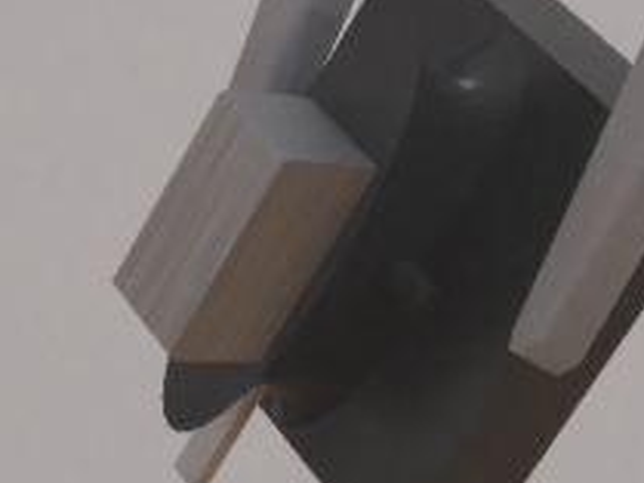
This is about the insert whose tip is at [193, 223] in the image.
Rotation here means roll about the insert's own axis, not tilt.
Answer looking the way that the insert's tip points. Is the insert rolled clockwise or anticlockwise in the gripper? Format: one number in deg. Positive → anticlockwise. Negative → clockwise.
+23

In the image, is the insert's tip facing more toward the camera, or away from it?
Toward

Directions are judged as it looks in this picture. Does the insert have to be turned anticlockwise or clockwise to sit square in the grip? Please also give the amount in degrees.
Anticlockwise, 23 degrees

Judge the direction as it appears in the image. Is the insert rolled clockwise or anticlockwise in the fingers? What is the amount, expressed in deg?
Clockwise, 23 degrees
